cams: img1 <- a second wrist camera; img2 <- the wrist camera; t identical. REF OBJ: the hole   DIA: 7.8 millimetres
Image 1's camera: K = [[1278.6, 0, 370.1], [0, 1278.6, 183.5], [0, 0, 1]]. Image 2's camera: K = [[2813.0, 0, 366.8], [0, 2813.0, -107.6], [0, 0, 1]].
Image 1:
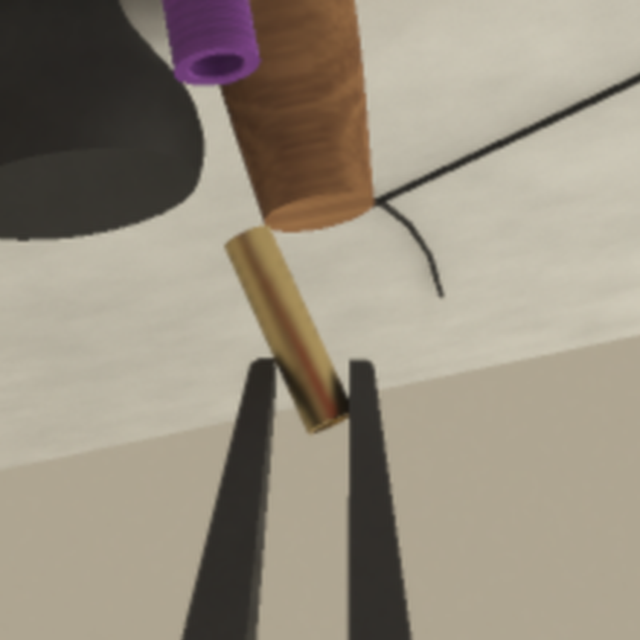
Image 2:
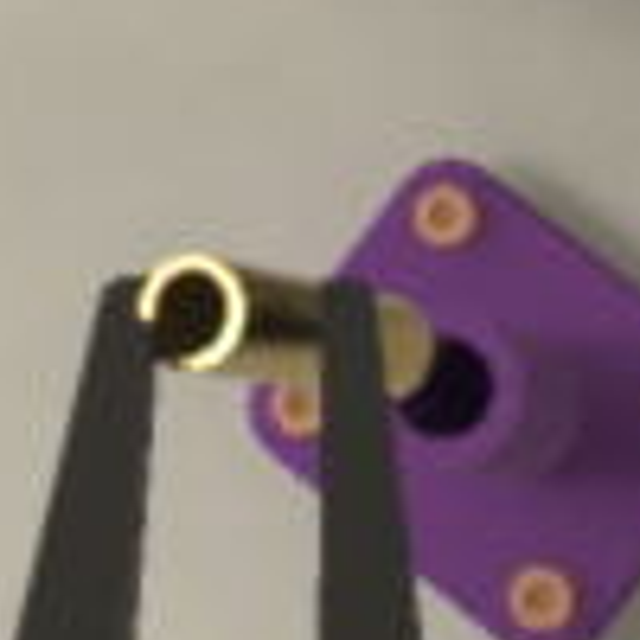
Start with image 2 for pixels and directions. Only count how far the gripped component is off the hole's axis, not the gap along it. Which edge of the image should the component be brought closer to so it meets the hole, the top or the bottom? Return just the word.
bottom
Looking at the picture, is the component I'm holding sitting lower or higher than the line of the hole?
higher
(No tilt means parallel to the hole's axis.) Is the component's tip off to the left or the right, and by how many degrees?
The right, 13°
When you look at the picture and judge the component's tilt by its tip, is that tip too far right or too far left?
The tip is too far right.
